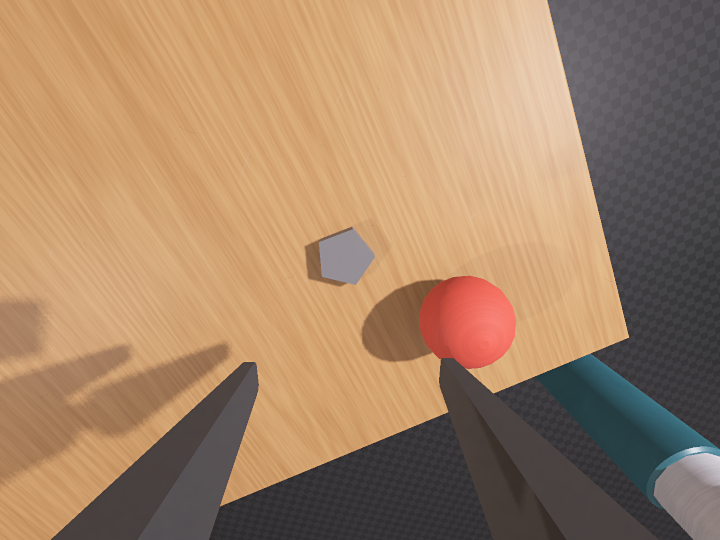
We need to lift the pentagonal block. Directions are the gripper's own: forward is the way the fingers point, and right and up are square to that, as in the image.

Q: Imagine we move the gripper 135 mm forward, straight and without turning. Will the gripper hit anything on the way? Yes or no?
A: No

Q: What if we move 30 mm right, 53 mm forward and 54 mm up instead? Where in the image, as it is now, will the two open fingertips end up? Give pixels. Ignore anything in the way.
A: [336, 218] and [476, 218]

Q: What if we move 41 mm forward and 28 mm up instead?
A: [275, 275] and [421, 273]

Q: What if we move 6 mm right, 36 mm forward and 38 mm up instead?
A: [284, 258] and [437, 256]

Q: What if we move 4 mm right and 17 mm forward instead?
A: [277, 350] and [438, 347]
